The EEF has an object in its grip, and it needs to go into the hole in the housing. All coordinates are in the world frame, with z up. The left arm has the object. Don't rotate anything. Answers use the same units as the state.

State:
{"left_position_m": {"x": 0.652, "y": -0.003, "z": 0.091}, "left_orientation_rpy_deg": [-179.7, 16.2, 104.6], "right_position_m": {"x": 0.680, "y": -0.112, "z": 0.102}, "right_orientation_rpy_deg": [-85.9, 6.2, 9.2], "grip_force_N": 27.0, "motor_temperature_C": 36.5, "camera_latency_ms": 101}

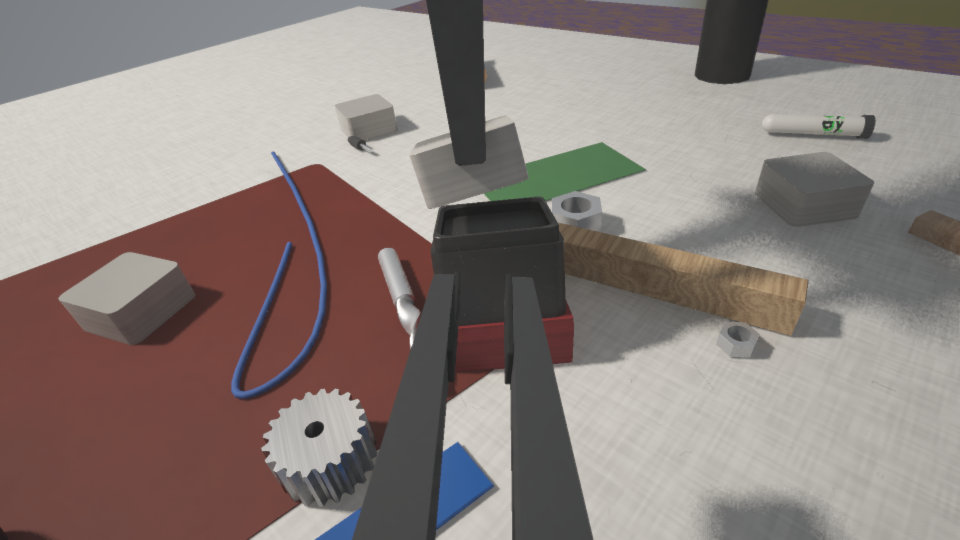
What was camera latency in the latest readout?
101 ms

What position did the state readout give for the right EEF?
{"x": 0.680, "y": -0.112, "z": 0.102}
